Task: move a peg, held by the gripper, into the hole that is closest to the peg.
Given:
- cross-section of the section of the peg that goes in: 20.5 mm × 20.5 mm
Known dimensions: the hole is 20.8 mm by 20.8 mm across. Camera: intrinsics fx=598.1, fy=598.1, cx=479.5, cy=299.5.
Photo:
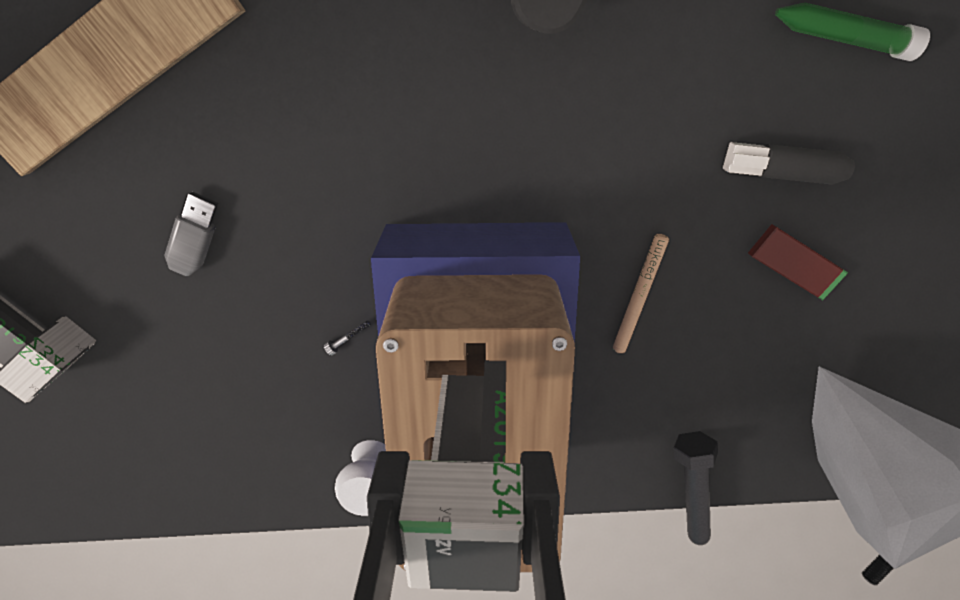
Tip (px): (474, 383)
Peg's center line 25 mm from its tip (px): (470, 443)
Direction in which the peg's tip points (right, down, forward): [0.04, -0.59, 0.81]
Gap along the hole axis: 13 mm
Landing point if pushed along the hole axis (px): (474, 362)
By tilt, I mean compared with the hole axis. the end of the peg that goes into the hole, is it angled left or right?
right
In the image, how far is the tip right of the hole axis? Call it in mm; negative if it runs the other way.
+6
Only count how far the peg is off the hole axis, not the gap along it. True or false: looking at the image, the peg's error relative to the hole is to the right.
True
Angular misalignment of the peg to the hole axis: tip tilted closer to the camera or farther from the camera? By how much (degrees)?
10 degrees closer
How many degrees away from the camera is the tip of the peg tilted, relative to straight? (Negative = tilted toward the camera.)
-10°
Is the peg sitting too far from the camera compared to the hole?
No
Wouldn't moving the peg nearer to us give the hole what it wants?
No
